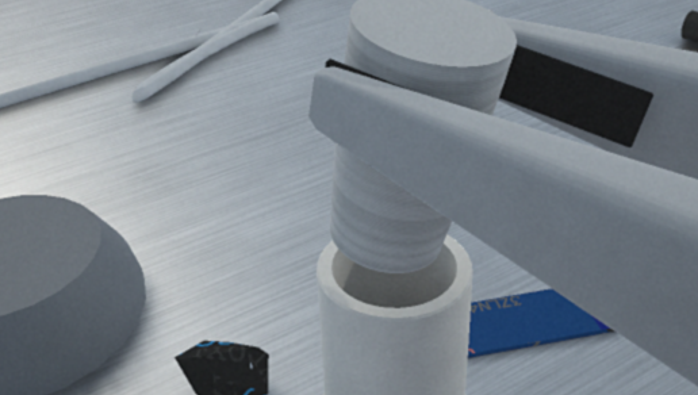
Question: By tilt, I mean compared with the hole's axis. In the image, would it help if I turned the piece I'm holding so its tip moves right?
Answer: Yes
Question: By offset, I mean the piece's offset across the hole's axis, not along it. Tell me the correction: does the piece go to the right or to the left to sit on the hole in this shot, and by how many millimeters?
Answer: To the right, 1.5 millimeters
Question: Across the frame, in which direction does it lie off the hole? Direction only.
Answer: left
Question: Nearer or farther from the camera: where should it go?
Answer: farther
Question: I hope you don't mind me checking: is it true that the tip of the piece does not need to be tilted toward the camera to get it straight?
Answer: No
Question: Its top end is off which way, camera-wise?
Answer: Toward the camera.
